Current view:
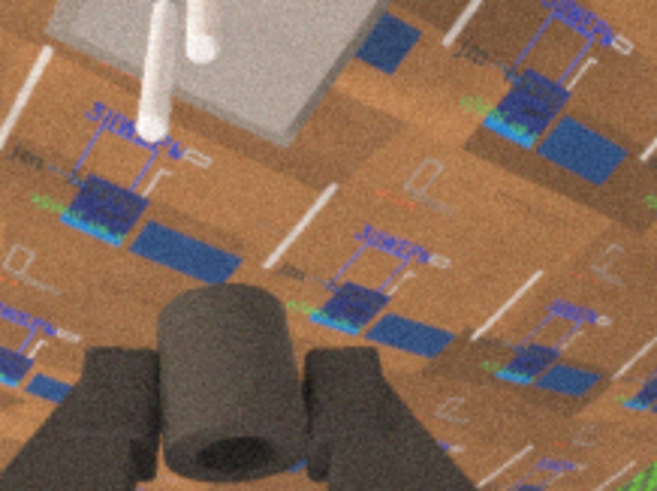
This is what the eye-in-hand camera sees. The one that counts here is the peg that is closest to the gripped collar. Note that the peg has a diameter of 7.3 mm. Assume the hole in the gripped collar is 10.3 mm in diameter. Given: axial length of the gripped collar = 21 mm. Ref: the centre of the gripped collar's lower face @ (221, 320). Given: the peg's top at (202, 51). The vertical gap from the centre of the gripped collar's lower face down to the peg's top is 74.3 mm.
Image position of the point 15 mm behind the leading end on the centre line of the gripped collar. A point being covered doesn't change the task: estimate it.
(233, 413)
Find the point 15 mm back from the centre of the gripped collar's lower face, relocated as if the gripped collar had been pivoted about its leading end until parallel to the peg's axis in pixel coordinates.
(224, 408)
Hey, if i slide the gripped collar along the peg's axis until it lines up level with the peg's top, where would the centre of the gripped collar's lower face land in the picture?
(212, 64)
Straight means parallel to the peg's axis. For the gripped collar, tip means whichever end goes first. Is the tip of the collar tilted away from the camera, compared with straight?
No
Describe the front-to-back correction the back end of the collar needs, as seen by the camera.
Leaning toward the camera
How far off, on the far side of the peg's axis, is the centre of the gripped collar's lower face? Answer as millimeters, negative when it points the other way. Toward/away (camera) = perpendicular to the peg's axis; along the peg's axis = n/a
3.2
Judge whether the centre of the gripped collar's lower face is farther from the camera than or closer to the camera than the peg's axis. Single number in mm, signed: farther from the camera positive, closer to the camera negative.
3.2
